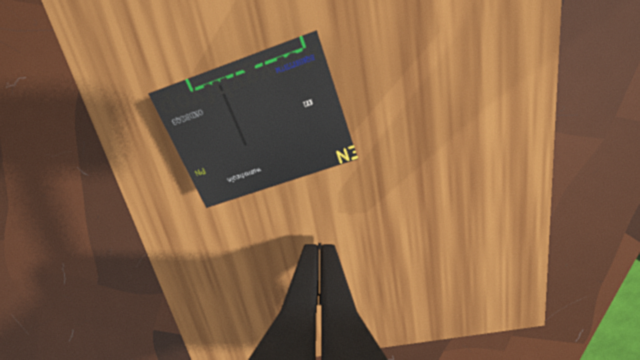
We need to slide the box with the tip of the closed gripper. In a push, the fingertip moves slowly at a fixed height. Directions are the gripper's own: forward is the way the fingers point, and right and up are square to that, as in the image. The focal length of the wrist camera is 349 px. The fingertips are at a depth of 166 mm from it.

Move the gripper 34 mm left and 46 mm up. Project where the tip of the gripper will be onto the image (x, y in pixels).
(240, 161)

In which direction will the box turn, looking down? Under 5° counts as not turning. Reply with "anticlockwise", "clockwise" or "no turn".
clockwise

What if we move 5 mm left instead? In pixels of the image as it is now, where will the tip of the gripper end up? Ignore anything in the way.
(309, 253)
